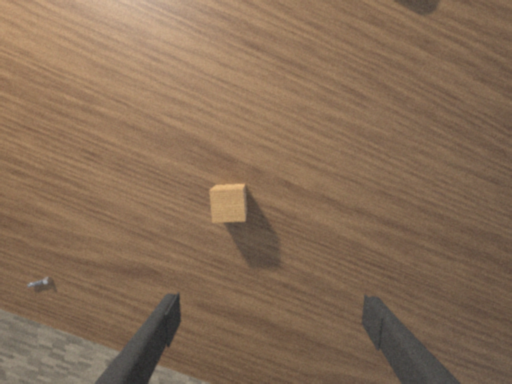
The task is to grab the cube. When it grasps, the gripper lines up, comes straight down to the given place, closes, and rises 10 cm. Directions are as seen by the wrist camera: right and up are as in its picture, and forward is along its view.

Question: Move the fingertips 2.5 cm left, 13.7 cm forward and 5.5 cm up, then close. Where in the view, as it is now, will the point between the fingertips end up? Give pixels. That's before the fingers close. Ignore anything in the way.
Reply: (239, 195)

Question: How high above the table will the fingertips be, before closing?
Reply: 2.1 cm

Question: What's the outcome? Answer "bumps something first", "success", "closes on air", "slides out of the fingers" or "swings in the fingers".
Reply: success

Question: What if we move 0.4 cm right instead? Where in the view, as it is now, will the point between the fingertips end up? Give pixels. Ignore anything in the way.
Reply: (278, 307)

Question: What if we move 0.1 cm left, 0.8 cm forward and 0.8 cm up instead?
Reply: (269, 285)
